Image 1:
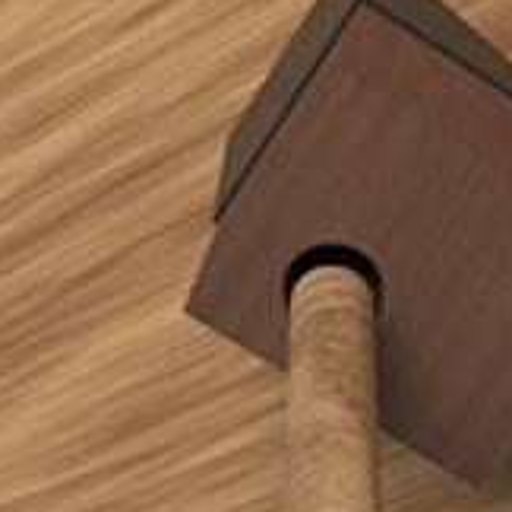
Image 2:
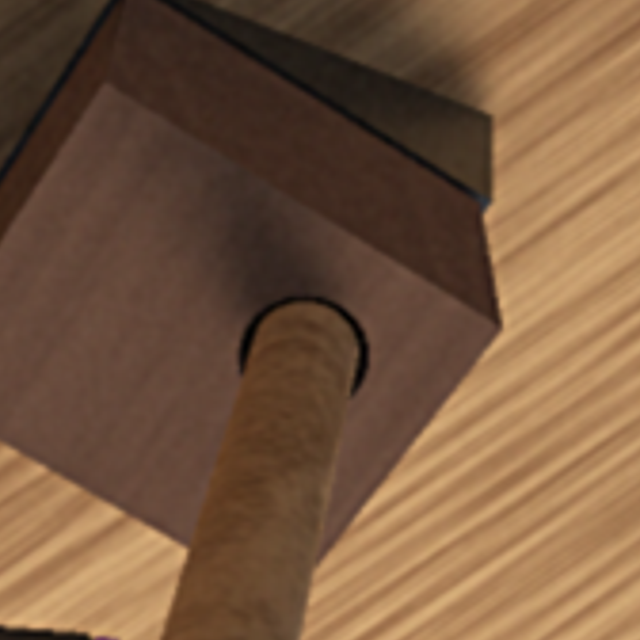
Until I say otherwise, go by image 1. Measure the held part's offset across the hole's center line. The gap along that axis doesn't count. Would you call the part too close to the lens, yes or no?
No
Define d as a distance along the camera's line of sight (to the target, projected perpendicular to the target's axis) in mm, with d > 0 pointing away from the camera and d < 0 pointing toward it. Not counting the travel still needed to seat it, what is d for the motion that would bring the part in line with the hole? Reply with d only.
-1
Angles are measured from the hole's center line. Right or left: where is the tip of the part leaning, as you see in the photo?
left
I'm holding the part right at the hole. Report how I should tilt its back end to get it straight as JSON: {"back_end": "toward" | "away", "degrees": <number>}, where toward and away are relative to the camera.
{"back_end": "toward", "degrees": 2}
